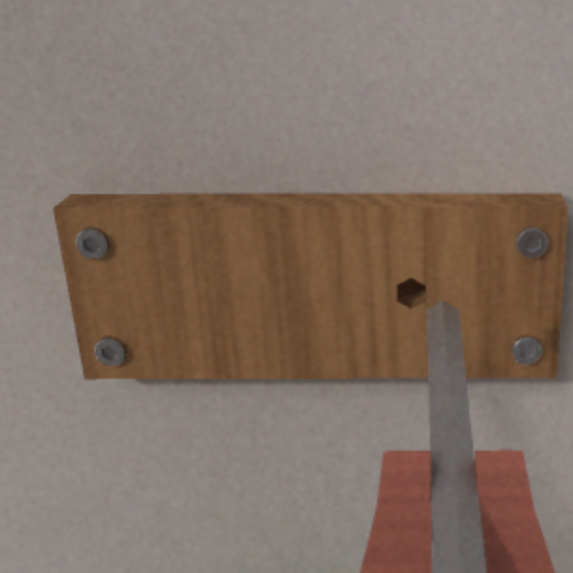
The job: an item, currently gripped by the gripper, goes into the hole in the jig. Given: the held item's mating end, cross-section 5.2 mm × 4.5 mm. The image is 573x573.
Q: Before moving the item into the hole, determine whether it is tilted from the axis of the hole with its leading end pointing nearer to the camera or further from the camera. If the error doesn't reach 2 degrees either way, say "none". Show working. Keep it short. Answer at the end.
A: Leading end at (442, 316)
50 mm back along its center line: (454, 506)
If it were straight, that would be at (451, 506)
The difference has a component of 0.1 px further from the camera
At about 8.69 px/mm, that's 0.1 / 8.69 = 0.0 mm
Its back end leans asin(0.0 / 50) = 0° that way
Final answer: none
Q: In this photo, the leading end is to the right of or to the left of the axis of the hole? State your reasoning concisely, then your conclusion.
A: Leading end at (442, 316), hole at (411, 293)
Gap along the axis ≈ 21.0 mm
Pushed straight in, it lands at (440, 269)
Its miss has a component of 29.5 px to the right
Scale that way ≈ 6.12 px/mm
Offset = 29.5 / 6.12 = 4.8 mm
Final answer: Right
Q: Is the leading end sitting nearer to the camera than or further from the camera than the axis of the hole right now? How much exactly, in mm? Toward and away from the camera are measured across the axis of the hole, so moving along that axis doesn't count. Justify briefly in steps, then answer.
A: Leading end at (442, 316), hole at (411, 293)
Gap along the axis ≈ 21.0 mm
Pushed straight in, it lands at (440, 269)
Its miss has a component of 24.0 px nearer to the camera
Scale that way ≈ 5.83 px/mm
Offset = 24.0 / 5.83 = 4.1 mm
Final answer: 4.1 mm nearer
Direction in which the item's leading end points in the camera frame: [-0.02, -0.46, 0.89]
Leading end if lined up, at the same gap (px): (409, 343)
